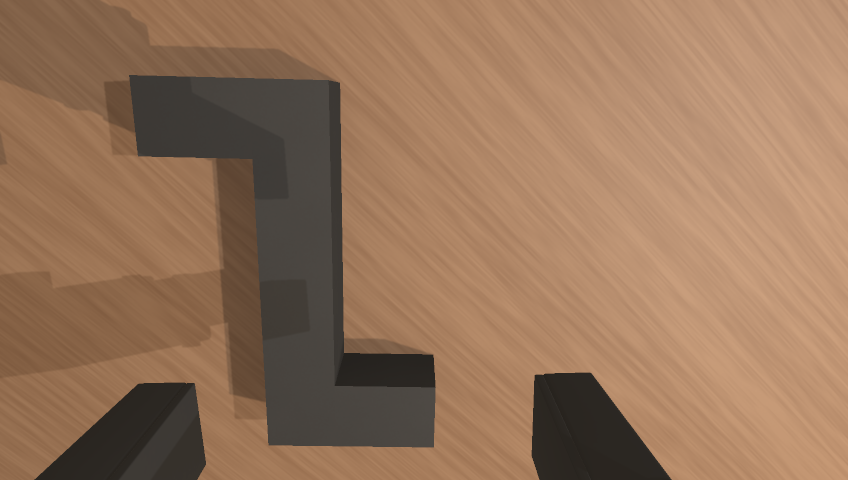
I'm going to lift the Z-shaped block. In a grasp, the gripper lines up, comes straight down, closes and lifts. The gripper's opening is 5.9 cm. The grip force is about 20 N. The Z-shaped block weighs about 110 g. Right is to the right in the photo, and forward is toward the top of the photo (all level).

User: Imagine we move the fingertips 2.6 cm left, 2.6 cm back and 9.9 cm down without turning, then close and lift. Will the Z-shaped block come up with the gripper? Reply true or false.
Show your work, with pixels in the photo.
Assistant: Open fingertips: (241, 329) and (402, 326)
Their height above the table: 1.1 cm
Way in: clear.
The fingers overlap it by 1.4 cm from their tips.
Width at the pads: 2.3 cm
Once gripped, the pads press on it head-on.
Weight: about 110 g
Center of mass: (303, 267), 2.4 cm horizontally from the middle of where it's gripped
The pads can hold that.
Answer: true

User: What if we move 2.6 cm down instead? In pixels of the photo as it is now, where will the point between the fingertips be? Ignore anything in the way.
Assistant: (377, 352)

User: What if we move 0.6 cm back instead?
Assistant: (368, 448)

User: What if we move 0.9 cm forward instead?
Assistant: (366, 374)

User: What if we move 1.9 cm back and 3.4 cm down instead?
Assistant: (381, 408)

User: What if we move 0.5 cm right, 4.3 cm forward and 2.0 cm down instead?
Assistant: (396, 167)

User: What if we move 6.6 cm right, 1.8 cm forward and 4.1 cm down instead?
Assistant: (649, 255)
